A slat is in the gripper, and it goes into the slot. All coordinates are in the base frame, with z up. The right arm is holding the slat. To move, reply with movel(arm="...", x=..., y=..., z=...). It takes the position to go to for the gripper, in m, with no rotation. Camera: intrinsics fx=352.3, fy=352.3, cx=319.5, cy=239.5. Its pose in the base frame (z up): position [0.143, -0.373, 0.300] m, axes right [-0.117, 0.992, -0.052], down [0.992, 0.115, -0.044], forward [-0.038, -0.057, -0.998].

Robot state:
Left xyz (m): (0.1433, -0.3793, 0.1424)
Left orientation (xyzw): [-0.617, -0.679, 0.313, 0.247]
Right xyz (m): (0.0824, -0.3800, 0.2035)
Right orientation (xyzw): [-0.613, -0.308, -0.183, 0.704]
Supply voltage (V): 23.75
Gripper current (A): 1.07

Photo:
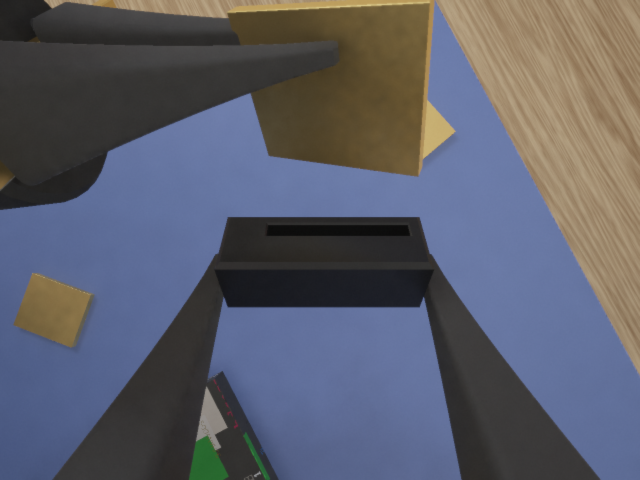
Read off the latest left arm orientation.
[-0.617, -0.679, 0.313, 0.247]

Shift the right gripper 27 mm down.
movel(arm="right", x=0.0824, y=-0.3800, z=0.1765)

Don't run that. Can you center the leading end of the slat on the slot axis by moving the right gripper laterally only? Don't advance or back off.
movel(arm="right", x=0.0862, y=-0.3790, z=0.2068)
